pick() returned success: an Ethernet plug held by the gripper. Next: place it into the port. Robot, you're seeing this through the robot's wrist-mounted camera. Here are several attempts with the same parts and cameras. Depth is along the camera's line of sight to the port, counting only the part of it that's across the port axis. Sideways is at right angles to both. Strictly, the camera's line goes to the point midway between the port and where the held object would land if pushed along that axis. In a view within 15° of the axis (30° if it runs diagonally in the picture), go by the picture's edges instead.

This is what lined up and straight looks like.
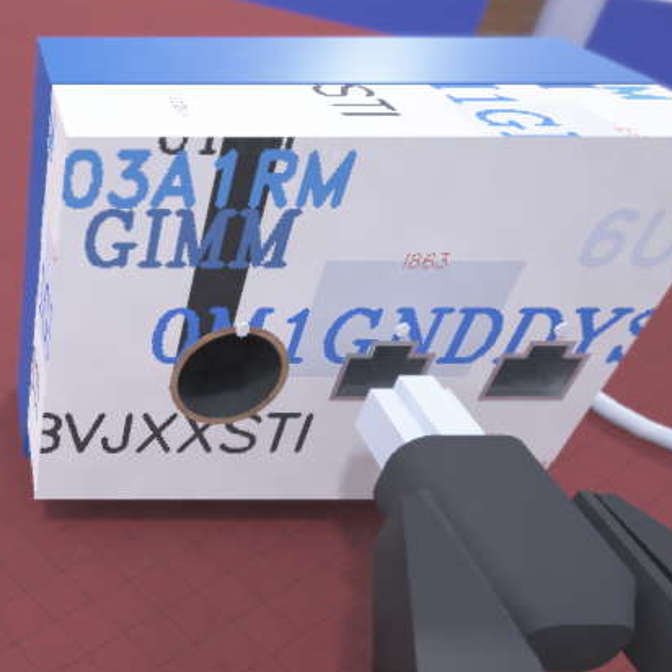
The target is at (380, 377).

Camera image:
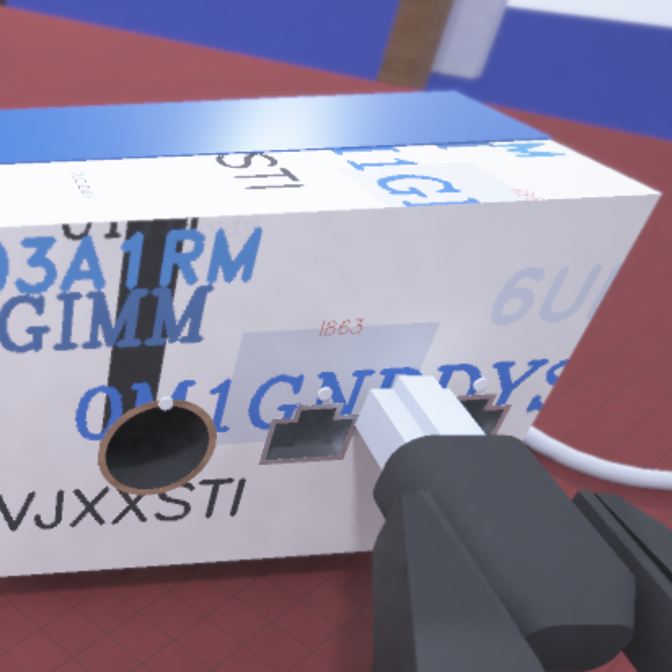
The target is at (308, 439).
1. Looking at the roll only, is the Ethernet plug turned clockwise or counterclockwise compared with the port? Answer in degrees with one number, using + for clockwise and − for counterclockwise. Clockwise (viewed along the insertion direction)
+1

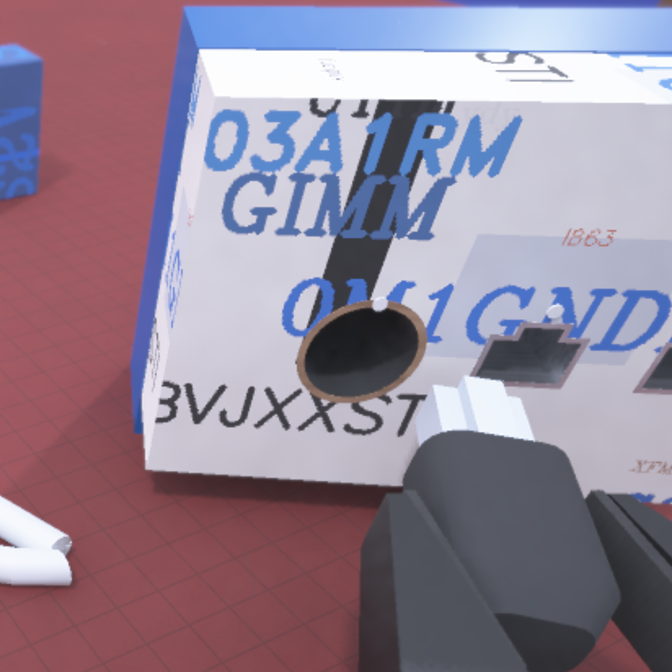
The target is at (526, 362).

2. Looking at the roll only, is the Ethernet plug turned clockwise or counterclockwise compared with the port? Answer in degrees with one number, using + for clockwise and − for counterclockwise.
+1

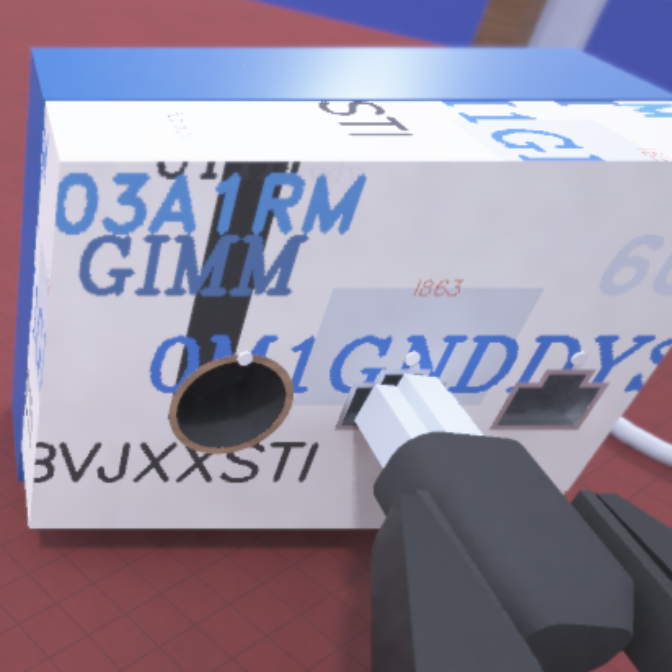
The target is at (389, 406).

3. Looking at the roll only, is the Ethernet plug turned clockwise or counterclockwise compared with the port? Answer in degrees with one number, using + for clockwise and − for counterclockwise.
+7

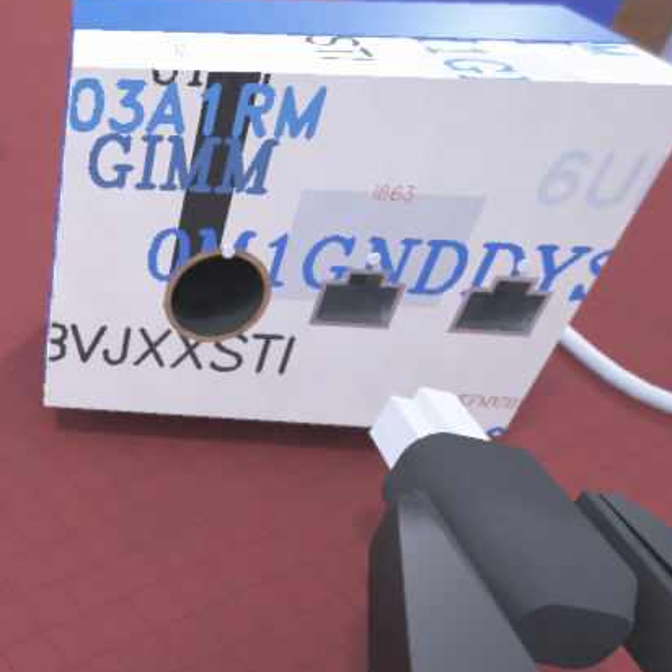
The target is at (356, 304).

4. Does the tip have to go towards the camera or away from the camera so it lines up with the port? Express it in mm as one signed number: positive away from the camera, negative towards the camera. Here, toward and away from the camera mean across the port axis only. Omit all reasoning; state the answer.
-5.0

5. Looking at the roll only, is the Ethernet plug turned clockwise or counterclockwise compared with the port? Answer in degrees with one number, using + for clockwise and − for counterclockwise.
+9
